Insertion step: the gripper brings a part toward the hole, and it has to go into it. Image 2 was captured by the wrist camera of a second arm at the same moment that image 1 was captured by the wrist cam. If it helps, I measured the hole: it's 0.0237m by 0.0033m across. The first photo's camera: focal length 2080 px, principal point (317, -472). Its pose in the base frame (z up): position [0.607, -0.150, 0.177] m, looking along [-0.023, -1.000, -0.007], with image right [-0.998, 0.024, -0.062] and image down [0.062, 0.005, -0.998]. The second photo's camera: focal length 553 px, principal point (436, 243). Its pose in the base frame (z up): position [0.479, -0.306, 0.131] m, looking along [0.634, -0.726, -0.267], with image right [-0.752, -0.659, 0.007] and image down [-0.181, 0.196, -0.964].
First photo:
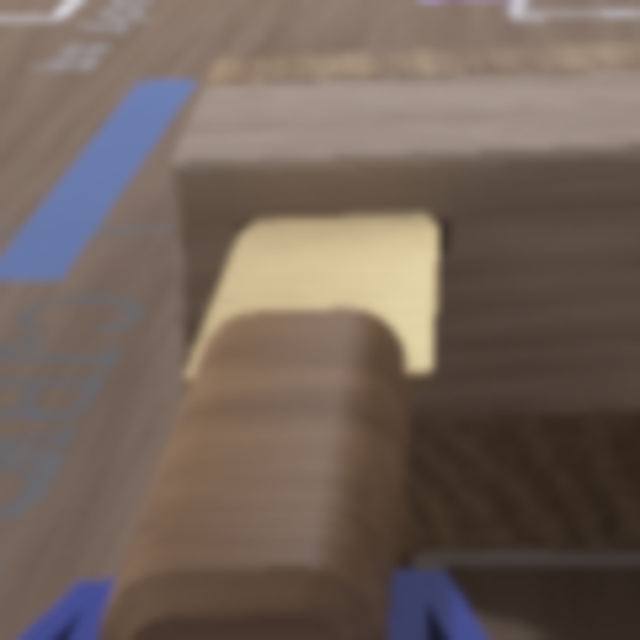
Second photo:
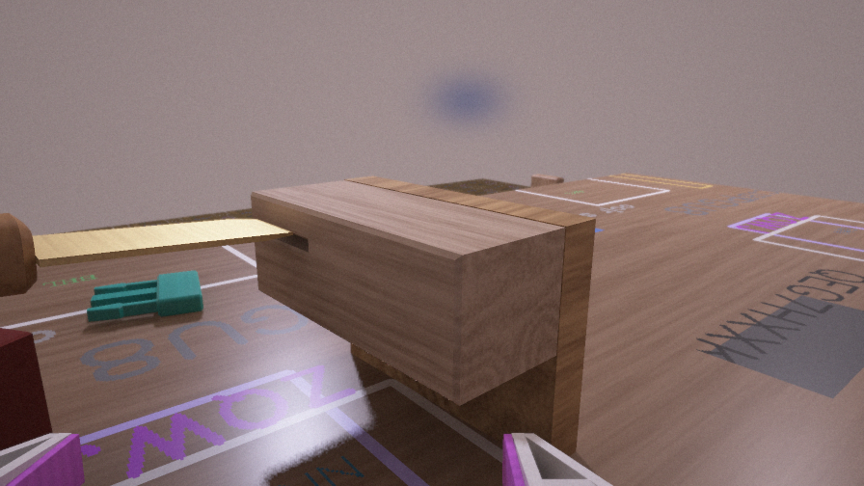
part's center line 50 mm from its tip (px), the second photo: (43, 249)
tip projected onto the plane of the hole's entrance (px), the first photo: (344, 212)
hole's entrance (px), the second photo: (284, 238)
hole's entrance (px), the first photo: (344, 243)
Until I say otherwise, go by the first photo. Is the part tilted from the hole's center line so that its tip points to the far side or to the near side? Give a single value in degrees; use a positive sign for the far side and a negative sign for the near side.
4.0
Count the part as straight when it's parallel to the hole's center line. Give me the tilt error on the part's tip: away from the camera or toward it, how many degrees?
Away from the camera, 4.0°
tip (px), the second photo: (274, 226)
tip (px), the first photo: (342, 220)
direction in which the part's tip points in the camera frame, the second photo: [0.72, -0.11, 0.68]
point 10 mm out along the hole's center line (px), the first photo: (338, 276)
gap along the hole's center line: 3 mm
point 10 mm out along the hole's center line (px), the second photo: (248, 244)
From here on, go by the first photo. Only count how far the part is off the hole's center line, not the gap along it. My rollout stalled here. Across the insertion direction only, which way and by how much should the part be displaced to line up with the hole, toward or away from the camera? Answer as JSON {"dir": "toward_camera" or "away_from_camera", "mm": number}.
{"dir": "away_from_camera", "mm": 3}
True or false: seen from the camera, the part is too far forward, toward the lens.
True
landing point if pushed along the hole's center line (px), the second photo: (283, 225)
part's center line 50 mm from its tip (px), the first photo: (309, 374)
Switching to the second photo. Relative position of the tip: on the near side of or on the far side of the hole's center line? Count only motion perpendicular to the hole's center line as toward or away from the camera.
near side
